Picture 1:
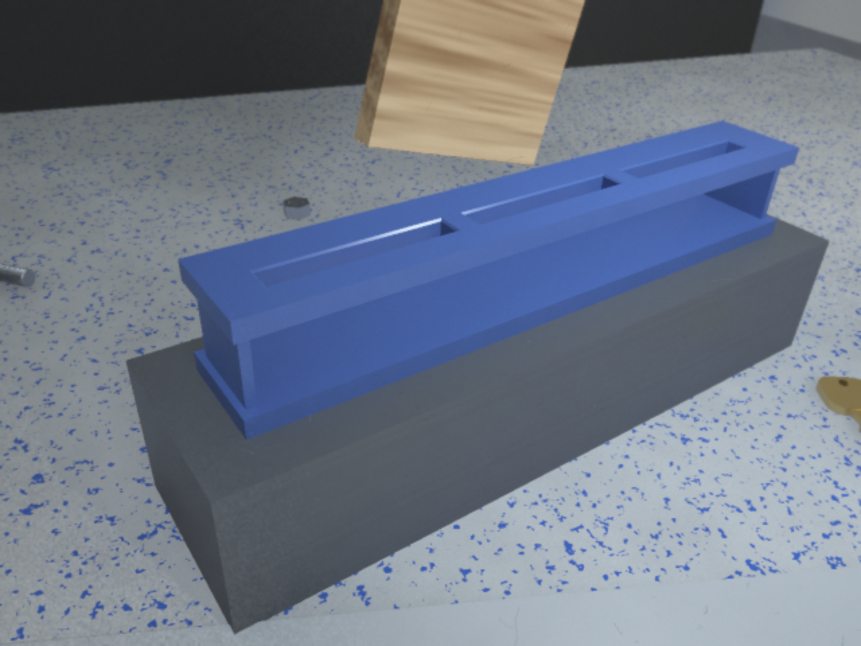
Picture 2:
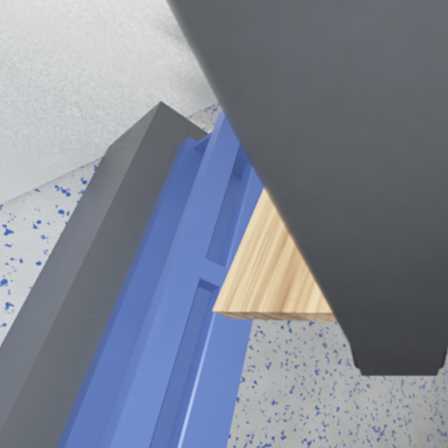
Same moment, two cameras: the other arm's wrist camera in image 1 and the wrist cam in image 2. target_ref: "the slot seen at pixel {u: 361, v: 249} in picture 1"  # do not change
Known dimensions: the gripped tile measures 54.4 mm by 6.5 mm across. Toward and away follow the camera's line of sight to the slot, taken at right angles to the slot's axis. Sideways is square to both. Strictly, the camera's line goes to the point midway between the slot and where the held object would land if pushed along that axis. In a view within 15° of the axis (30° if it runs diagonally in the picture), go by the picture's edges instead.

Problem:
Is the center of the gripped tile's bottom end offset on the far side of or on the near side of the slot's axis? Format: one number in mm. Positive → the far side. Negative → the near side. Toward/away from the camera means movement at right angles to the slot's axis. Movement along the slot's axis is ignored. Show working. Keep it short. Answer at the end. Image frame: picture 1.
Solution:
Picture 1: leading end at (450, 153), slot at (361, 249)
Picture 2: leading end at (254, 234), slot at (234, 199)
Let g be the gap along the axis, d the offset away from picture 1's camera, and s the offset to the right in picture 1
s ≈ 22.3 mm
In picture 1 it looks 24.1 mm out along the axis: 0.88 g + 0.47 d - 0.03 s = 24.1
In picture 2 it looks 12.5 mm across the axis (down is positive): 1.0 d - 0.02 s = 12.5
Solving: g = 21.2 mm, d = 12.9 mm
So: +12.9
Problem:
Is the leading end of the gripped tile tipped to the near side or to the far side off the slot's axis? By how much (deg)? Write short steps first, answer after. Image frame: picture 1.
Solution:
If it were straight, the gripped tile would be seen about 69° from end-on
It's seen about 80° from end-on
Its back end leans 80 - 69 = 11° to the far side, so its leading end points to the near side
So: 11 degrees to the near side
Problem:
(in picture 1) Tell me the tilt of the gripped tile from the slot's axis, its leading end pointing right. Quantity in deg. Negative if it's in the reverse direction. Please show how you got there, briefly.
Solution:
Leading end at (450, 153)
30 mm back along its center line: (483, 31)
If it were straight, that would be at (456, 29)
The difference has a component of 28.0 px right
At about 4.23 px/mm, that's 28.0 / 4.23 = 6.6 mm
Its back end leans asin(6.6 / 30) = 13° that way, so its leading end points left
So: -13
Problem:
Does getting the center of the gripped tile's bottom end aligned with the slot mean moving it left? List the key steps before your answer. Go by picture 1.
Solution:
Leading end at (450, 153), slot at (361, 249)
Gap along the axis ≈ 21.2 mm
Pushed straight in, it lands at (446, 228)
Its miss has a component of 85.1 px right
Scale that way ≈ 3.81 px/mm
Offset = 85.1 / 3.81 = 22.3 mm
So: Yes
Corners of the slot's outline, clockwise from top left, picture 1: (252, 271), (440, 219), (457, 230), (266, 285)
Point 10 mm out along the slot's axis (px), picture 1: (360, 213)
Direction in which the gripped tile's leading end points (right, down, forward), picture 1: [-0.25, 0.89, 0.39]
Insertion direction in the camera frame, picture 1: [-0.03, 0.83, 0.56]
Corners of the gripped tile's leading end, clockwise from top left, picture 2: (275, 160), (289, 170), (229, 318), (211, 311)
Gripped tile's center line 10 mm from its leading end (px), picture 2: (272, 231)
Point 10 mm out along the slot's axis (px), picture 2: (251, 189)
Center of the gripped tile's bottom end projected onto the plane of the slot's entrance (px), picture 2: (214, 255)
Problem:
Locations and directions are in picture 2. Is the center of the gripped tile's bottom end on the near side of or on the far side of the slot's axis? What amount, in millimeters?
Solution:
21.9 mm to the near side
